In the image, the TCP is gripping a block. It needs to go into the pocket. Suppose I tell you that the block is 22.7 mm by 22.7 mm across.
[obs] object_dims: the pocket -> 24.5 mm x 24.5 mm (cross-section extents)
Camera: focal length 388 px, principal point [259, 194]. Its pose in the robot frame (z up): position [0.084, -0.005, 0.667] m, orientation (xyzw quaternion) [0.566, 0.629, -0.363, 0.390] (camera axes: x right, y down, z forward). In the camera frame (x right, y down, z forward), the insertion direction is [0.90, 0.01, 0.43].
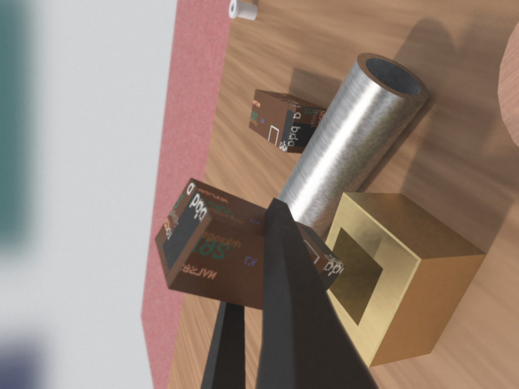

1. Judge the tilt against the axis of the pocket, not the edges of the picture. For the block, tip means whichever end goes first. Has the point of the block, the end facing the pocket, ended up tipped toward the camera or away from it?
Away from it

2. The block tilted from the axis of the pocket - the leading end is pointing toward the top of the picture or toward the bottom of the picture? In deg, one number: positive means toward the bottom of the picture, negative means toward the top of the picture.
16

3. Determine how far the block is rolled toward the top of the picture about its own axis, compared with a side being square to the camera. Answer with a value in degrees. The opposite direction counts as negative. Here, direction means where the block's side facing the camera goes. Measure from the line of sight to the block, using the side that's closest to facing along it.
-27

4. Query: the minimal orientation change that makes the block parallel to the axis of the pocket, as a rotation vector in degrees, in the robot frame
[8, 20, 0]

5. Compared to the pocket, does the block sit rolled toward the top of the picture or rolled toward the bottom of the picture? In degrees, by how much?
0°

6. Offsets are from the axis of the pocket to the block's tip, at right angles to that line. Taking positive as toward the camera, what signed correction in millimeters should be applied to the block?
+3 mm
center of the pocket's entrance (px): [349, 274]
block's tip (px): [308, 271]
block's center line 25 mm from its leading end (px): [252, 253]
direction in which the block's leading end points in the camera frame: [0.77, 0.34, 0.55]
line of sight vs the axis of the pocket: 52°

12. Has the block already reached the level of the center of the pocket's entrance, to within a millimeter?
no
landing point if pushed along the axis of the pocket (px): [343, 268]
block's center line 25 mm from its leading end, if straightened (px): [241, 277]
